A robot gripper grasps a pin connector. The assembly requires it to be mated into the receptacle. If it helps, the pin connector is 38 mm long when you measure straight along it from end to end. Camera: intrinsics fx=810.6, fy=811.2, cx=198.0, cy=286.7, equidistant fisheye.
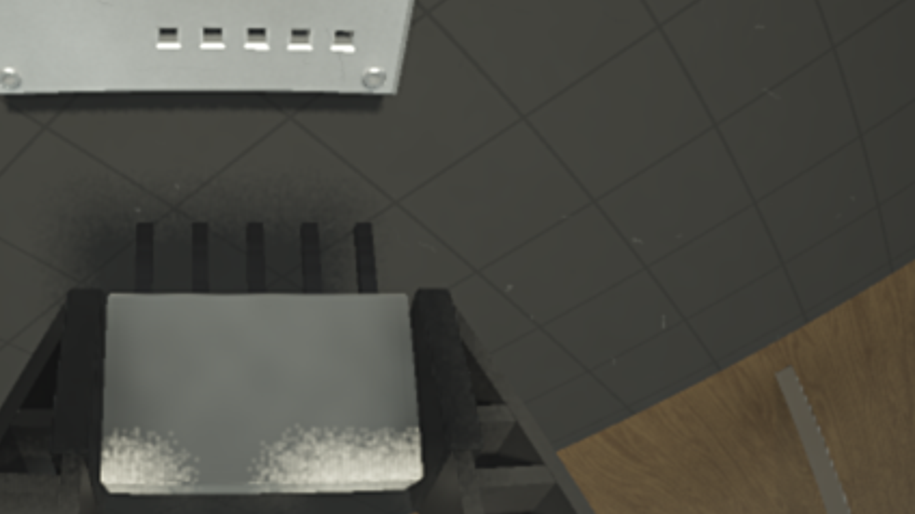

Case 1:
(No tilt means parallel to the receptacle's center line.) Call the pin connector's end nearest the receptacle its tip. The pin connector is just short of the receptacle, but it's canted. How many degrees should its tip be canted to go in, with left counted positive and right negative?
+2°
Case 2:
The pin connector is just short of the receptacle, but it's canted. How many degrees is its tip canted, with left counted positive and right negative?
-2°
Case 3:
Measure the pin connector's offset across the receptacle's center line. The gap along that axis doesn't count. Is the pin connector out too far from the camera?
Yes
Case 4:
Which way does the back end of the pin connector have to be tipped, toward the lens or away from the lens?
Toward the lens
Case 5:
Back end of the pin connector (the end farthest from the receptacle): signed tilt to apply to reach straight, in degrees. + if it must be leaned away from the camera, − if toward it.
-17°
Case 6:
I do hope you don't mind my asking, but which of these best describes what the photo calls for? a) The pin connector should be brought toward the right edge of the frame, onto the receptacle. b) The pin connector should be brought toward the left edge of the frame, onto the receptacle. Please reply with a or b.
a
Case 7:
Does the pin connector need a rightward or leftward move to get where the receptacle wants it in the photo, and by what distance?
Rightward, 3 mm
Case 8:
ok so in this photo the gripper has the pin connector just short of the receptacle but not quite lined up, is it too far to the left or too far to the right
too far to the left
